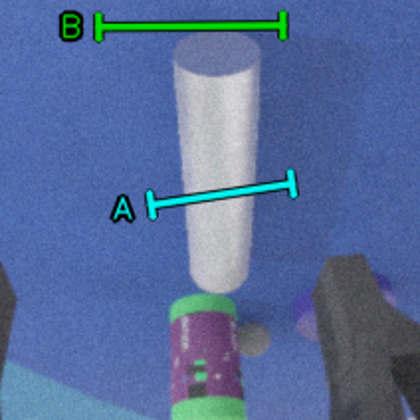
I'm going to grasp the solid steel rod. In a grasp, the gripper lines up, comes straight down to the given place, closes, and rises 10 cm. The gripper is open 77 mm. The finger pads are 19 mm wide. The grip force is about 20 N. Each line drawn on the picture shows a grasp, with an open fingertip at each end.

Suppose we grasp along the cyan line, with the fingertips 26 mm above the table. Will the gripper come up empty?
Yes
